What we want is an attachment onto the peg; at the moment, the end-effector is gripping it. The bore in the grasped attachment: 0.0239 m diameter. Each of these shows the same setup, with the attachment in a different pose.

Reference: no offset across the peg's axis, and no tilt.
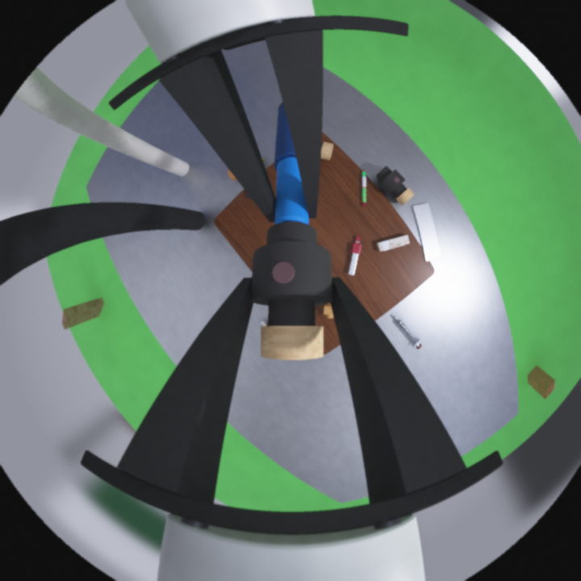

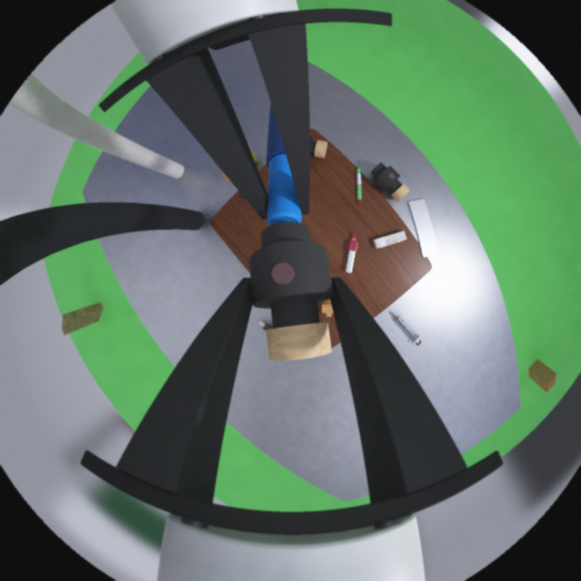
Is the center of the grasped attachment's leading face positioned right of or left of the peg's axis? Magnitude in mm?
0 mm

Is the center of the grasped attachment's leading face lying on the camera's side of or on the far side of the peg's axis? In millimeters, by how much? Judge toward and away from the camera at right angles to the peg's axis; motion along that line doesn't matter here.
2 mm to the far side

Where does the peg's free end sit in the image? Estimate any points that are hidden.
(284, 223)

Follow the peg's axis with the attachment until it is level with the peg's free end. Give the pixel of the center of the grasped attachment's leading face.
(284, 225)

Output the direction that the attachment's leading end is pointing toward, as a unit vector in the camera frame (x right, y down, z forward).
[-0.12, -0.97, 0.20]
